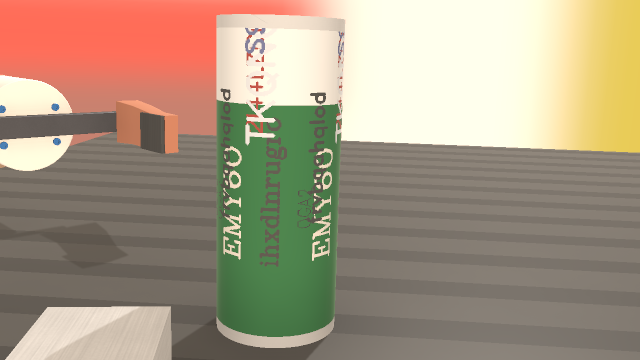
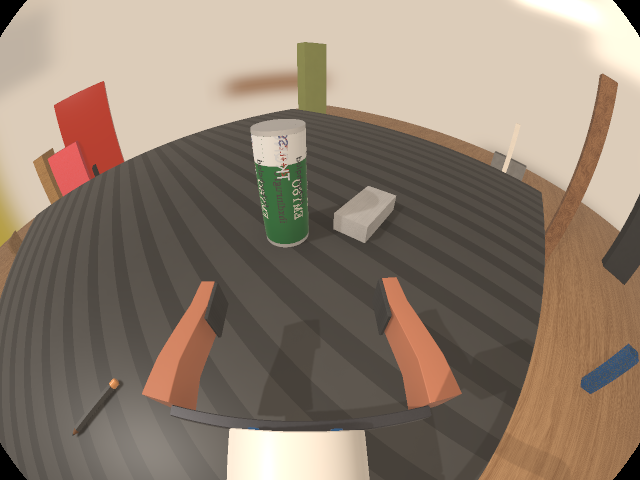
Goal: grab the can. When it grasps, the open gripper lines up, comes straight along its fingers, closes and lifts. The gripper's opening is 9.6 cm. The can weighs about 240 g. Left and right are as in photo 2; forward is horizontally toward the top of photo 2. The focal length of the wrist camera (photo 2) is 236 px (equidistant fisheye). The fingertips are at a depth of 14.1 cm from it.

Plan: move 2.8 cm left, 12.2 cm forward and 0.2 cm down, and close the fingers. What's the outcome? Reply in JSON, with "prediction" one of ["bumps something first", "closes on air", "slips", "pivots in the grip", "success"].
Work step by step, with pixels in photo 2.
Open fingertips: (234, 197) and (326, 194)
Their height above the table: 6.5 cm
Way in: clear.
The fingers overlap it by 0.8 cm from their tips.
They meet a corner or a slope.
That's too steep for friction to hold.
Answer: {"prediction": "slips"}
